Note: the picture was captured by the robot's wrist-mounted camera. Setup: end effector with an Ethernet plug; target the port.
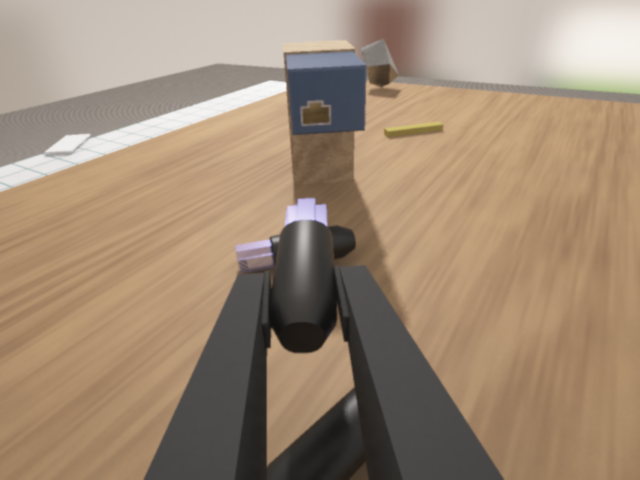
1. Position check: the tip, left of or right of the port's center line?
Left
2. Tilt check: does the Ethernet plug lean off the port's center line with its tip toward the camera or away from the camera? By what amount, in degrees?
Away, 1 degree
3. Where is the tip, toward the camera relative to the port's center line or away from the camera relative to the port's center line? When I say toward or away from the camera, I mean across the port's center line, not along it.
Away
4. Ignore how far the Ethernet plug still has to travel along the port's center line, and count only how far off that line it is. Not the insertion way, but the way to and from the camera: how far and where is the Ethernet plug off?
7 mm too far from the camera
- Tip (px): (307, 214)
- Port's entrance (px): (315, 115)
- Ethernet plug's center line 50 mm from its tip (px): (302, 333)
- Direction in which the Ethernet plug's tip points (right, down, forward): [-0.01, -0.53, 0.85]
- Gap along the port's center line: 78 mm
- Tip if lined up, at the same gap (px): (335, 187)
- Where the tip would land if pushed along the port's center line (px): (298, 134)
